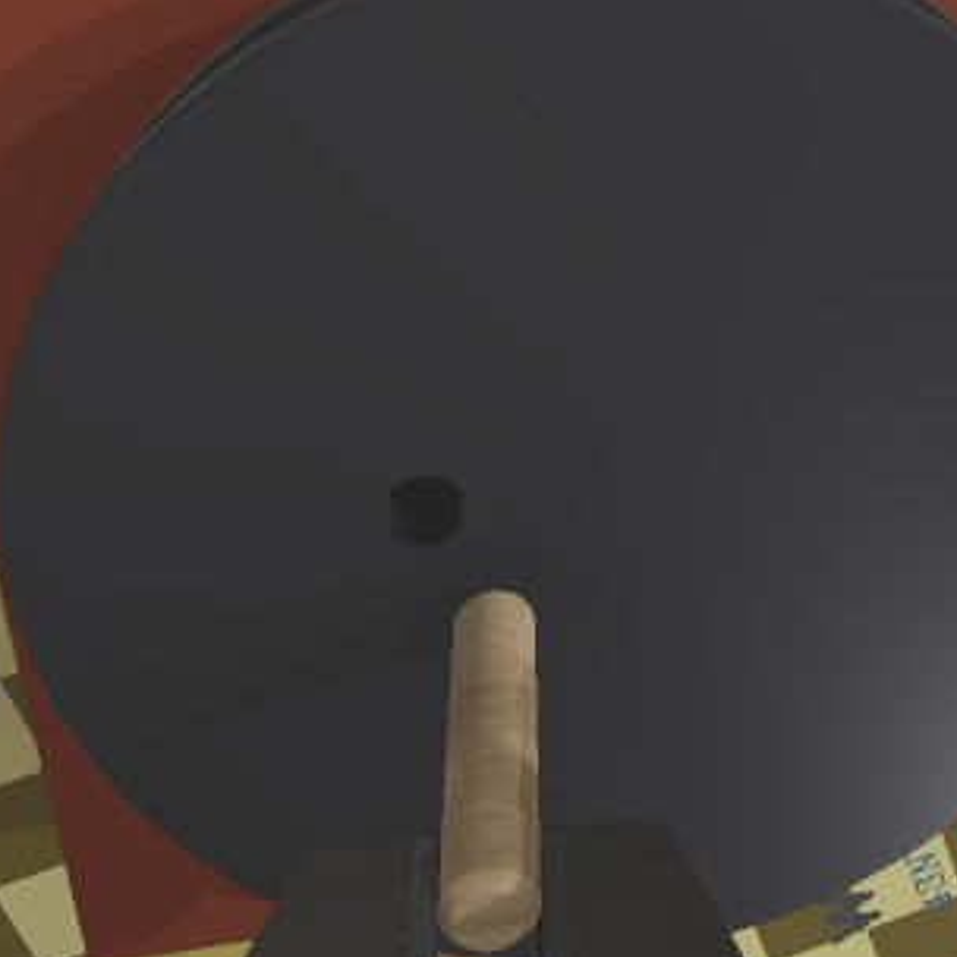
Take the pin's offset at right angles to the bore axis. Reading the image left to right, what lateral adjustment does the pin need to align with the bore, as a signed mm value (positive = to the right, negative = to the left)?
-7 mm

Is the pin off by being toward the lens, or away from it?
Away from the lens, 10 mm.
